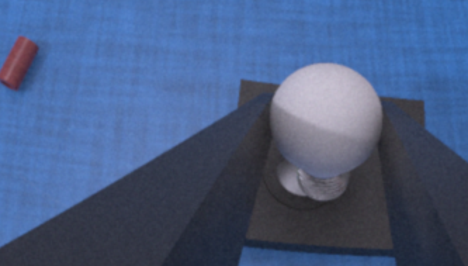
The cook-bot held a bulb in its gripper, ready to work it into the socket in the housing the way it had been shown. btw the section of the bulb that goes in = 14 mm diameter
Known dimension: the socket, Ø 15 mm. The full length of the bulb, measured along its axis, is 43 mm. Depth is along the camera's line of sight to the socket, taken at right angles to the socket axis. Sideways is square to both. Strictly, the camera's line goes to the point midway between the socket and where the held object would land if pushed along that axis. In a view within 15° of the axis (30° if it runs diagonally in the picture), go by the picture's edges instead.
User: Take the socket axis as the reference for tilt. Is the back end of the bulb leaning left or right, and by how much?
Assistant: Left, 14°
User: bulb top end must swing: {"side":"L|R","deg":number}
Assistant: {"side":"R","deg":14}
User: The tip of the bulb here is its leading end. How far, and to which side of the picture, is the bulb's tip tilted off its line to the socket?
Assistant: 14° to the right
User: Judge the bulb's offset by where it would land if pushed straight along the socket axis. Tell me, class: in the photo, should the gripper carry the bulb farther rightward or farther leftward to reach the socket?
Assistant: It should carry it farther leftward.
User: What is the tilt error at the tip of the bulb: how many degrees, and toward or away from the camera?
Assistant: 8° toward the camera
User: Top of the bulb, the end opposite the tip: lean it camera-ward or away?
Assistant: Camera-ward
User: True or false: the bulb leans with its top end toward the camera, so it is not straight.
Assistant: False
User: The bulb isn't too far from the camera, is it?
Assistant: No, it isn't.
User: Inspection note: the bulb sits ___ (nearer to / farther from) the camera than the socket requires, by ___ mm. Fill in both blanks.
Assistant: Nearer to, 1 mm
